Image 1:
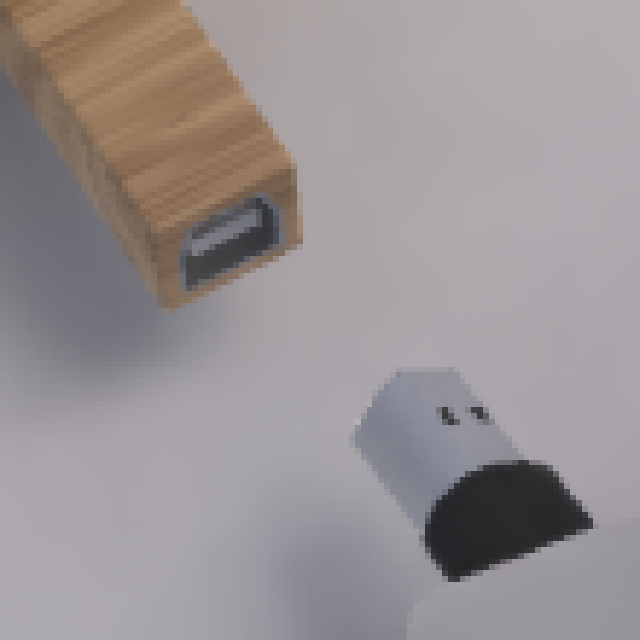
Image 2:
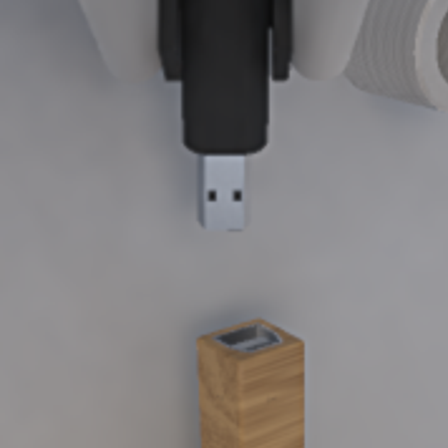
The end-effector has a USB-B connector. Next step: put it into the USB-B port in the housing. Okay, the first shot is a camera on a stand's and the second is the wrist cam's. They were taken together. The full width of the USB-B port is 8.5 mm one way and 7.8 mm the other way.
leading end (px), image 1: [406, 401]
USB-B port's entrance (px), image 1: [229, 239]
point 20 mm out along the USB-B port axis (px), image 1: [352, 421]
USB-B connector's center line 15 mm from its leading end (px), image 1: [506, 532]
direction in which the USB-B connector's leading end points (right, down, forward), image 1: [-0.53, -0.67, 0.52]
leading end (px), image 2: [224, 221]
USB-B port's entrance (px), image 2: [250, 338]
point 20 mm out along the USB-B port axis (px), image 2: [247, 219]
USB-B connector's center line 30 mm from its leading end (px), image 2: [225, 18]
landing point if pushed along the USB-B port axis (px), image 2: [228, 346]
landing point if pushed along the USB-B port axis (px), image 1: [278, 213]
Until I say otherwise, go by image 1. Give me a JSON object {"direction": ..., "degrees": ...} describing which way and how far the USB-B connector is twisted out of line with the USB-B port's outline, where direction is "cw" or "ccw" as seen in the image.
{"direction": "cw", "degrees": 36}
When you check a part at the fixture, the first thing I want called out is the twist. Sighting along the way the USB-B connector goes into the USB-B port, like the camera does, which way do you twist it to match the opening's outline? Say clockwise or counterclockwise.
counterclockwise
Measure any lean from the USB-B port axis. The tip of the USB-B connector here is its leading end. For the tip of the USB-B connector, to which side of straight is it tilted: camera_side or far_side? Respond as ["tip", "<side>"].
["tip", "far_side"]
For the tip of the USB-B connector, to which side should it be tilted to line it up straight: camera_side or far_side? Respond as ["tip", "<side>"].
["tip", "camera_side"]
